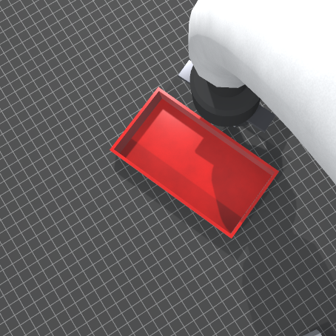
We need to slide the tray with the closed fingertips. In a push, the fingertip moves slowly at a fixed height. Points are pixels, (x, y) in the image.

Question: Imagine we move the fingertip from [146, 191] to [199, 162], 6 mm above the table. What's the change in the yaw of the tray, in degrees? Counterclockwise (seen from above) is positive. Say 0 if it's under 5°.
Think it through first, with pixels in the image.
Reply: In the image, it goes mostly right.
The center of mass is at [195, 163].
The push's line passes through the center of mass.
Pushing right, through the center of mass, slides it with almost no turn.
Answer: 0
